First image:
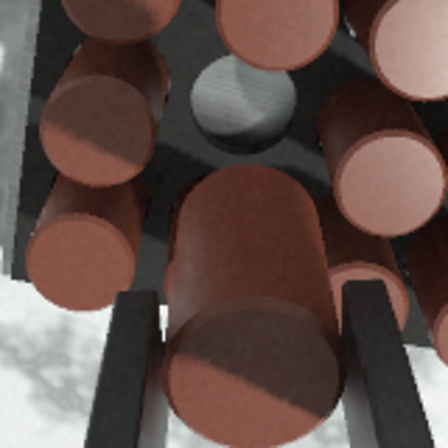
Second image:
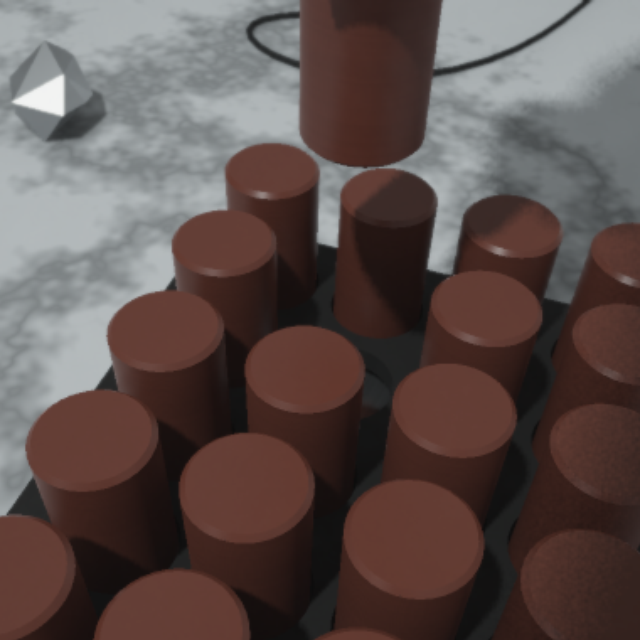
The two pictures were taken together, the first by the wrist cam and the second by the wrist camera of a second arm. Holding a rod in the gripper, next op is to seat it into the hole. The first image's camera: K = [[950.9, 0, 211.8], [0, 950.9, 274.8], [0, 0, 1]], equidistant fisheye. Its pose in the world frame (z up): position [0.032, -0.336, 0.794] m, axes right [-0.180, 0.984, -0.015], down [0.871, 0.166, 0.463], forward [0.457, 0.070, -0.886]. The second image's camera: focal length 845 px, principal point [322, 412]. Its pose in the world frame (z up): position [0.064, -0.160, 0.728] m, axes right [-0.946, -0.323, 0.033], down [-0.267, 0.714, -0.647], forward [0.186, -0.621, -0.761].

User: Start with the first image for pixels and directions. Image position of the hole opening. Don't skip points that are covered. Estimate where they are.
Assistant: [243, 105]
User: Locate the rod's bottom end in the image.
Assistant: [248, 227]
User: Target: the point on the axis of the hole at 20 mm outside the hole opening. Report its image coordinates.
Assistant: [245, 129]
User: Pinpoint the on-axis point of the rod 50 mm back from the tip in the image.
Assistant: [254, 375]
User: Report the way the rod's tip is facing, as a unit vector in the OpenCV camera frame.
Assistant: [0.02, -0.47, 0.88]
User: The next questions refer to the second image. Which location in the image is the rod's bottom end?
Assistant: [361, 135]
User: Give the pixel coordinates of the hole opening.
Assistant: [343, 382]
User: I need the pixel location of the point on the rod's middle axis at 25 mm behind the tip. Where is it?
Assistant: [369, 18]
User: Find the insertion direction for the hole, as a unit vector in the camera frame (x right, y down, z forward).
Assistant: [-0.03, 0.65, 0.76]
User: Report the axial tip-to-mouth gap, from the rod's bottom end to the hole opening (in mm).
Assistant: 77.7 mm
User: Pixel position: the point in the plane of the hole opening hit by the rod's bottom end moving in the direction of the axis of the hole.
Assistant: [342, 381]
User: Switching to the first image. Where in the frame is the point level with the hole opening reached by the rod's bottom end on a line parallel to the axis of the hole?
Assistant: [242, 105]
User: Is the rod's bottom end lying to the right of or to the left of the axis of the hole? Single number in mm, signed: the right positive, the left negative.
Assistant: -0.4
